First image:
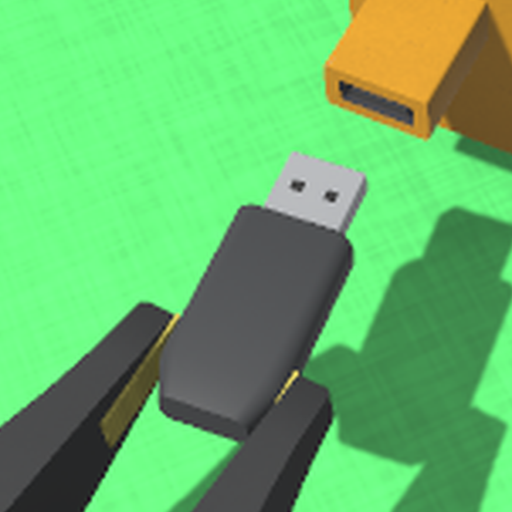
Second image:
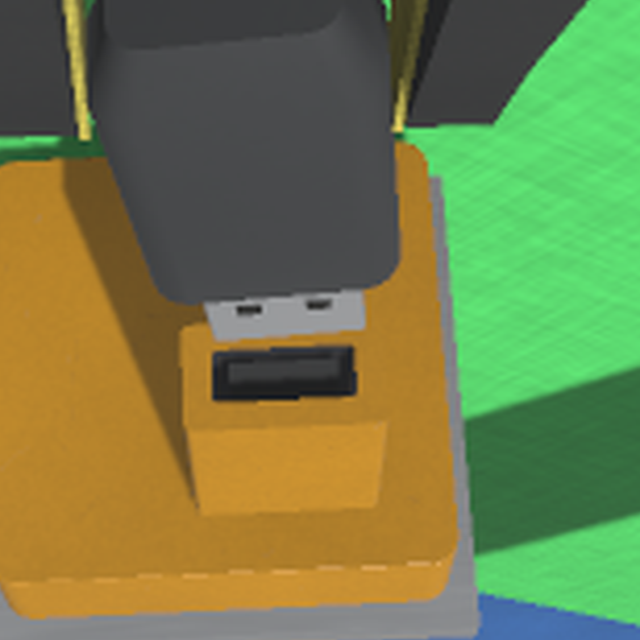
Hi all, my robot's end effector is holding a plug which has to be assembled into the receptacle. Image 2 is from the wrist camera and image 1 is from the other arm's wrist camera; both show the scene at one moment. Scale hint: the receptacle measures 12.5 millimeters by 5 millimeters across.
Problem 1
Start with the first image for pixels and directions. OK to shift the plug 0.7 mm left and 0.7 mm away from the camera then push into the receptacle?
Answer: No. That move goes the wrong way. Swing the plug's rear end 4° left and 3° away from the camera, pivoting on its tip. Move the plug 0.7 mm right and 0.7 mm away from the camera. Then guide it straight in.
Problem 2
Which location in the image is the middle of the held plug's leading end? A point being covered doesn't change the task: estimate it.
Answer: (330, 169)
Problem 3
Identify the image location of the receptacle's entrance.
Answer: (376, 103)
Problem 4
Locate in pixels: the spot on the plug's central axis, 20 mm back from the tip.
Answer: (275, 277)
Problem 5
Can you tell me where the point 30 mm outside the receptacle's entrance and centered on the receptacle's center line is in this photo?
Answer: (282, 257)
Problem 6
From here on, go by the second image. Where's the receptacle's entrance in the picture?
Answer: (283, 373)
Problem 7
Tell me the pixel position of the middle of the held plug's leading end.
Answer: (288, 310)
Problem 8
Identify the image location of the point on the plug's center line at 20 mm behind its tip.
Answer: (264, 192)
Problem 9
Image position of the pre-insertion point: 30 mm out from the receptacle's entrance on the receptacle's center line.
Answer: (281, 201)
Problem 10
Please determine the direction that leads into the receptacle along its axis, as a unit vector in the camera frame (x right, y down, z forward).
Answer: [0.04, 0.32, 0.95]
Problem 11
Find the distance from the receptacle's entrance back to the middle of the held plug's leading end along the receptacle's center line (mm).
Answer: 14.2
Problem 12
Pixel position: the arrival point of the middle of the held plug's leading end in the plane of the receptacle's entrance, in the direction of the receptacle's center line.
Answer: (289, 382)
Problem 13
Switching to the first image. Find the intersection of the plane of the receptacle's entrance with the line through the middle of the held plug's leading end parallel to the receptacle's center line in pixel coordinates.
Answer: (373, 99)
